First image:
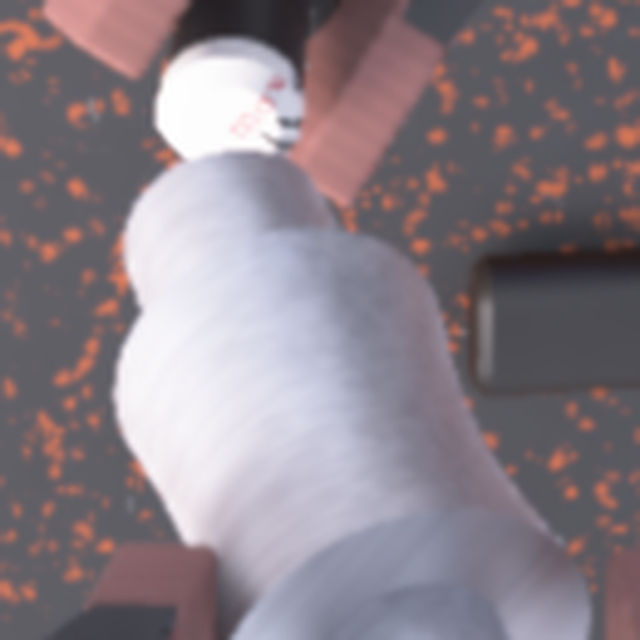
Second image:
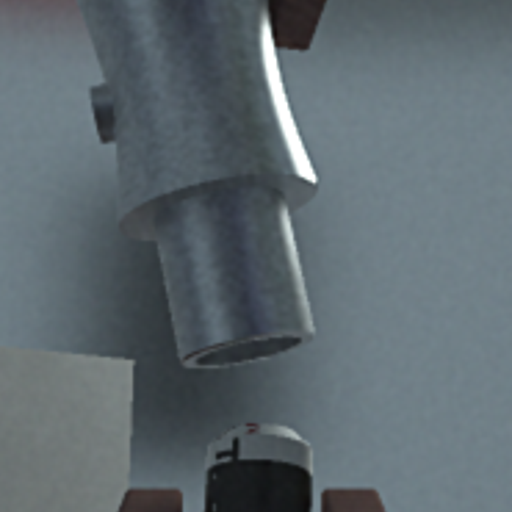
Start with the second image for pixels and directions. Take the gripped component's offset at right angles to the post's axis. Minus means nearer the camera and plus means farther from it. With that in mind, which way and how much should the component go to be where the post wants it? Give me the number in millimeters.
-1.6 mm
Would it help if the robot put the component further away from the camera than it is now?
No
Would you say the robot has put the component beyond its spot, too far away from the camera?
Yes
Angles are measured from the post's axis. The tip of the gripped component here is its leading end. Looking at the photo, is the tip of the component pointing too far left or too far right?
It's pointing too far right.
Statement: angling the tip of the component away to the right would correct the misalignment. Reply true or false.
false
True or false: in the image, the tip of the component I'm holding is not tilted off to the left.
True
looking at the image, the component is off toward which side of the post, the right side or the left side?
the left side
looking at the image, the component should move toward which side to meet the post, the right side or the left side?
the right side
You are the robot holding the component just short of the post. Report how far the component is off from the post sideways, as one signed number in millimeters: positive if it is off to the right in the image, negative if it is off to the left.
-1.8 mm
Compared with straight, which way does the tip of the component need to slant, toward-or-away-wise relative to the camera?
Toward the camera
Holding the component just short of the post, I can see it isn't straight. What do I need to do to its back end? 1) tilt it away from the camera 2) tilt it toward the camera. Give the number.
1
